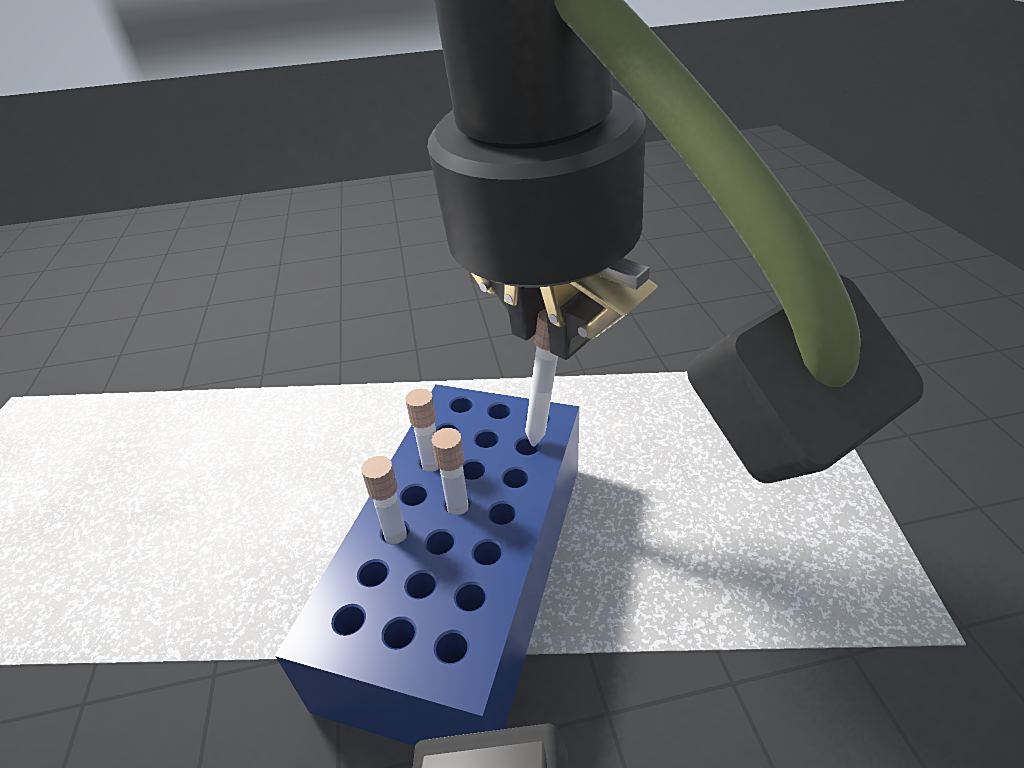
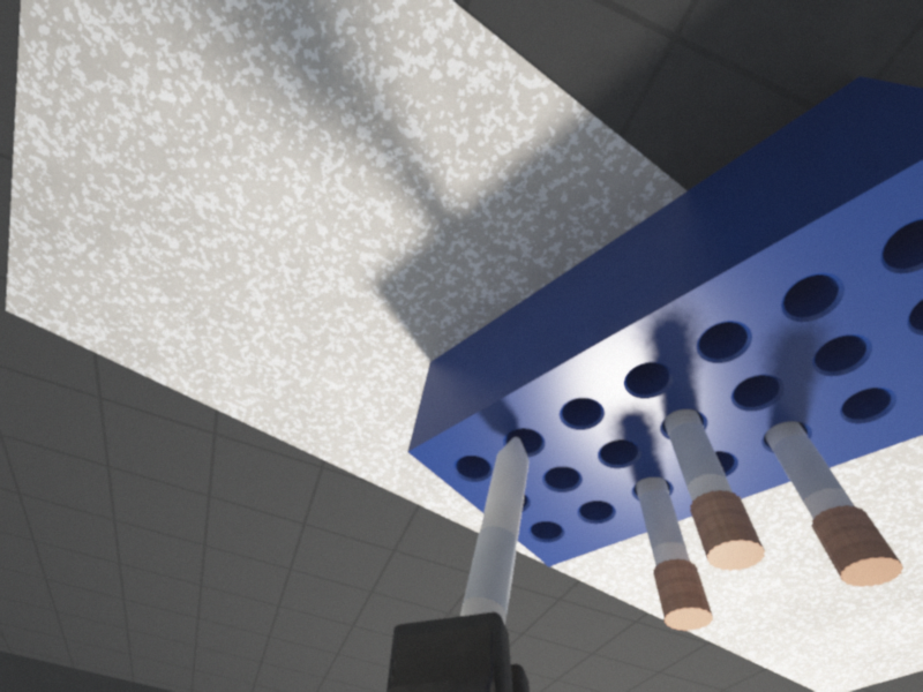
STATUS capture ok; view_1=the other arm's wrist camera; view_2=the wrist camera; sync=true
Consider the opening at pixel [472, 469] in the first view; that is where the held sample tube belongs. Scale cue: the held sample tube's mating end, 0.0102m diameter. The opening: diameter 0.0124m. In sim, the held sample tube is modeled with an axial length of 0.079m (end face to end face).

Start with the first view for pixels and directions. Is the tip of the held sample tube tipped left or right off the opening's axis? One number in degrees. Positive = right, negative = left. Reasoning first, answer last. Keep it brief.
Tip at (533, 444)
50 mm back along its center line: (544, 367)
If it were straight, that would be at (530, 369)
The difference has a component of 14.8 px right
At about 2.13 px/mm, that's 14.8 / 2.13 = 6.9 mm
Its rear end leans asin(6.9 / 50) = 8° that way, so its tip points left
Answer: -8
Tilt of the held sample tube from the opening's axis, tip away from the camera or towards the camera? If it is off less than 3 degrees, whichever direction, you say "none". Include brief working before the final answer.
If it were straight, the held sample tube would be seen about 45° from end-on
It's seen about 46° from end-on
Its rear end leans 46 - 45 = 1° away from the camera, so its tip points towards the camera
Answer: none
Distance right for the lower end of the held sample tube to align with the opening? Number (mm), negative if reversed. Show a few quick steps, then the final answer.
Tip at (533, 444), opening at (472, 469)
Gap along the axis ≈ 0.3 mm
Pushed straight in, it lands at (533, 445)
Its miss has a component of 62.6 px right
Scale that way ≈ 1.96 px/mm
Offset = 62.6 / 1.96 = 31.9 mm
Answer: -31.9
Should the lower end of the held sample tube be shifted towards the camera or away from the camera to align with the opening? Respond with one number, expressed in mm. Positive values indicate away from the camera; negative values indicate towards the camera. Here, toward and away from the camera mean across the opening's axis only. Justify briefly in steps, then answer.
The first view: tip at (533, 444), opening at (472, 469)
The second view: tip at (516, 440), opening at (619, 454)
Let g be the gap along the axis, d the offset away from the first view's camera, and s the offset to the right in the first view
s ≈ 31.9 mm
In the first view it looks 7.9 mm out along the axis: 0.68 g + 0.73 d - 0.05 s = 7.9
In the second view it looks -31.1 mm across the axis (right is positive): -0.74 d - 0.67 s = -31.1
Solving: g = -0.1 mm, d = 13.1 mm
Answer: -13.1
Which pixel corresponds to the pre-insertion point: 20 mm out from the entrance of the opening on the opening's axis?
(468, 441)
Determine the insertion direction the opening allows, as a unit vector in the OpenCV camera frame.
[0.05, 0.77, 0.64]
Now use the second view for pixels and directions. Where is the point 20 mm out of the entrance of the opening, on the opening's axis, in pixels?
(630, 505)
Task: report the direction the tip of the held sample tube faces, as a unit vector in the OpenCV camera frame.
[0.21, -0.53, 0.82]
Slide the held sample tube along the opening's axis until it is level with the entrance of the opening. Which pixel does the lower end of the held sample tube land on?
(516, 439)
